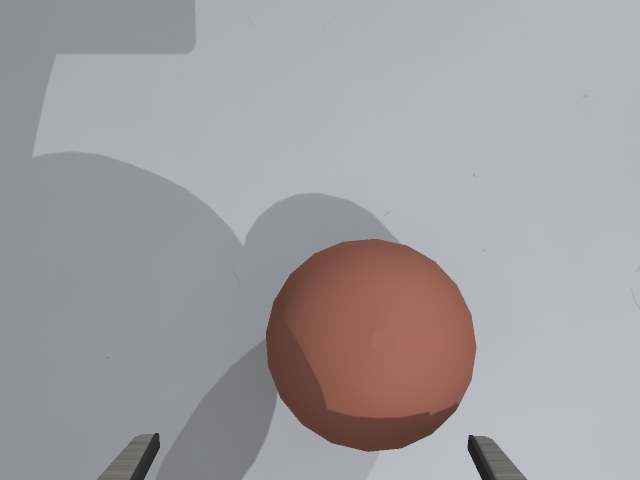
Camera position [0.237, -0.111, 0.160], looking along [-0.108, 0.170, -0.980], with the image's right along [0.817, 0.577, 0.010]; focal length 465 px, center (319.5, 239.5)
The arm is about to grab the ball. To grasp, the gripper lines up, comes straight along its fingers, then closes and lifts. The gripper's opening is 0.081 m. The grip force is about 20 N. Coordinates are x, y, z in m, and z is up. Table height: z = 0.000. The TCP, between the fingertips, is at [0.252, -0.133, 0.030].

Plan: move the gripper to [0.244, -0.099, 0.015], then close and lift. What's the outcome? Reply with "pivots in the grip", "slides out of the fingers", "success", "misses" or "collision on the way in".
success
